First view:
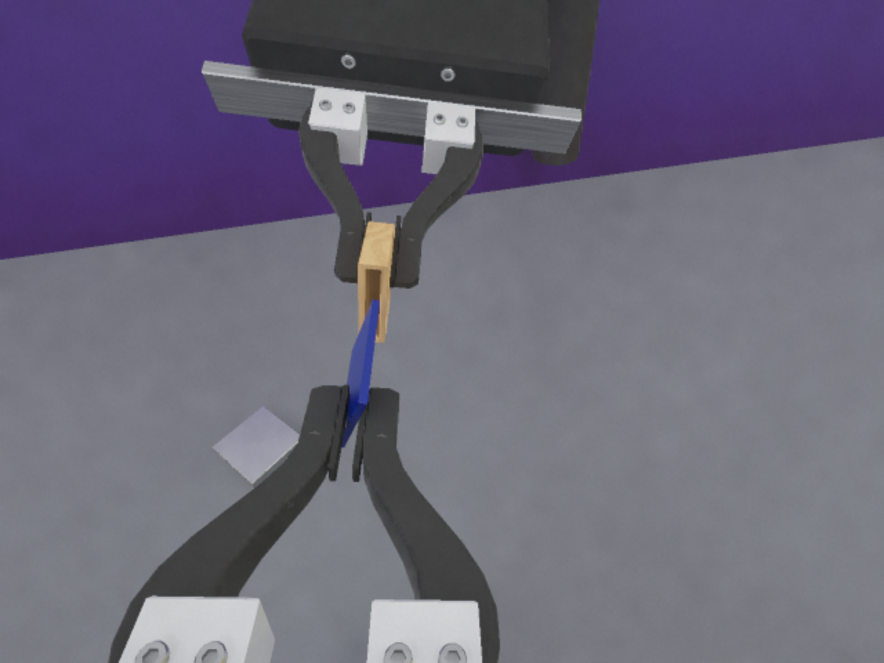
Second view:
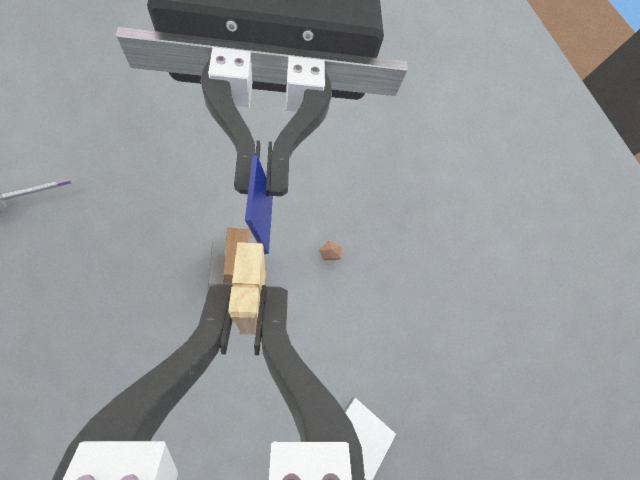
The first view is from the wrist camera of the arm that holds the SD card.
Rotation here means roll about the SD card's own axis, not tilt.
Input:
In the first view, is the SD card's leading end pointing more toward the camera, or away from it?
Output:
away

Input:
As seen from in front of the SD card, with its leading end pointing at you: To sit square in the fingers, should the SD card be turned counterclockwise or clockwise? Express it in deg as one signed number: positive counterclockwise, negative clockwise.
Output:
-16.0

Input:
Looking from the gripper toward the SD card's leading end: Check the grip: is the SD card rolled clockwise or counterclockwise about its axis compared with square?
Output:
clockwise

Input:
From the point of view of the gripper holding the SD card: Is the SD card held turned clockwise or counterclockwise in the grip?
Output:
clockwise

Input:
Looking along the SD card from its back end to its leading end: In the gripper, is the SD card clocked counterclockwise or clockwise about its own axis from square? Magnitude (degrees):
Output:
clockwise, 16.0°
